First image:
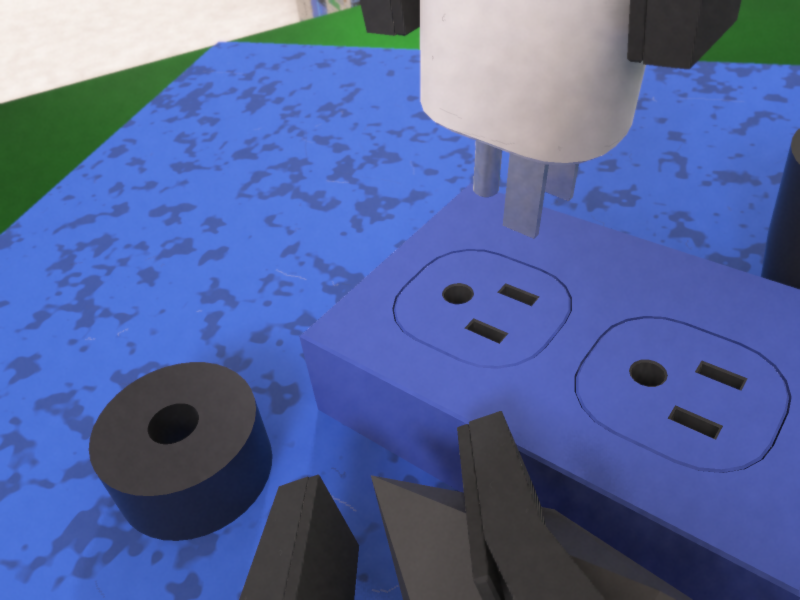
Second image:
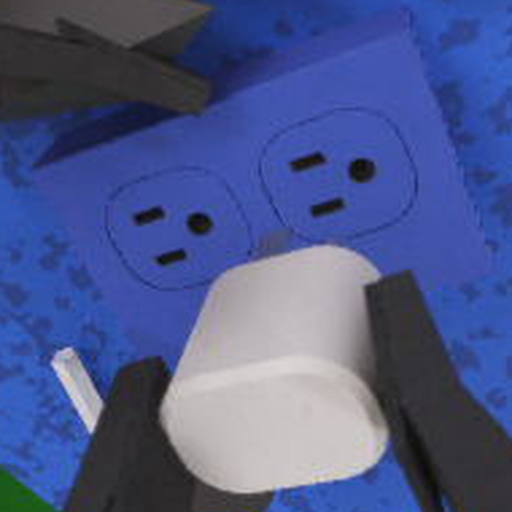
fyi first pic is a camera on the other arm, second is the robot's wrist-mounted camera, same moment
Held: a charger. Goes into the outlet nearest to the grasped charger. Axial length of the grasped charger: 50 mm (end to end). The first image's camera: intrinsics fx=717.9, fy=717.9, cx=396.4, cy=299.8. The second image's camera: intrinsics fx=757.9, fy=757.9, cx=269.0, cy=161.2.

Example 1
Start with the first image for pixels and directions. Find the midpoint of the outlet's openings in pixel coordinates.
(481, 303)
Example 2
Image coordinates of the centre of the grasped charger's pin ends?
(513, 202)
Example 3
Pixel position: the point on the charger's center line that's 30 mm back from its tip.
(530, 45)
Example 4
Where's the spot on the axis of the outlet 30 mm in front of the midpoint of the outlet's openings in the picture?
(479, 182)
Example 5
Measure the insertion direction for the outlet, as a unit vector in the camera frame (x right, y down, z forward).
[0.09, 0.74, 0.67]
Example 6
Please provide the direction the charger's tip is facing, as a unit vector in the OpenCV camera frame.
[0.03, 0.70, 0.72]
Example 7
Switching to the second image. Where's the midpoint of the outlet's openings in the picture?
(338, 178)
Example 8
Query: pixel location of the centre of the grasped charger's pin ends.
(311, 252)
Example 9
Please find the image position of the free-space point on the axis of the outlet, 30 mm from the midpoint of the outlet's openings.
(335, 245)
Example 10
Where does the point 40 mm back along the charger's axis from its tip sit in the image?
(279, 390)
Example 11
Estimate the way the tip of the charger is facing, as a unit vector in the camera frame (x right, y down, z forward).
[0.18, -0.44, 0.88]
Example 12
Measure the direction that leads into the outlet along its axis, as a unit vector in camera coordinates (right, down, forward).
[0.10, -0.42, 0.90]
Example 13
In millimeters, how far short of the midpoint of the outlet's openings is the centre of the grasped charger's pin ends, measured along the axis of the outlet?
27 mm
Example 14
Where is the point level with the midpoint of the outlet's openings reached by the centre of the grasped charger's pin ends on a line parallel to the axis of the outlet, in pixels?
(316, 193)
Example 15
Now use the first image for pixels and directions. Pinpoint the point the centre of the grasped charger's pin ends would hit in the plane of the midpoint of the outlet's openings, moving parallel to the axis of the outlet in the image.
(510, 308)
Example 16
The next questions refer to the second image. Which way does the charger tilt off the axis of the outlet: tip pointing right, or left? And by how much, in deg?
Right, 5°
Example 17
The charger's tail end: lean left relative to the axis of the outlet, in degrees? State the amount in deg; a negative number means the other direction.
5
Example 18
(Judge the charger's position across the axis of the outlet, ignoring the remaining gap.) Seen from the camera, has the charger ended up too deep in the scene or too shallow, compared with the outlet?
Too deep
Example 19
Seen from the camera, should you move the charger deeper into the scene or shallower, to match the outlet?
Shallower
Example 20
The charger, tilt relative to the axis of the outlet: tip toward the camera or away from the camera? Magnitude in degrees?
Toward, 1°
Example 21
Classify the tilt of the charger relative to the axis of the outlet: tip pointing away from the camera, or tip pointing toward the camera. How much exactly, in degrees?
Toward, 1°
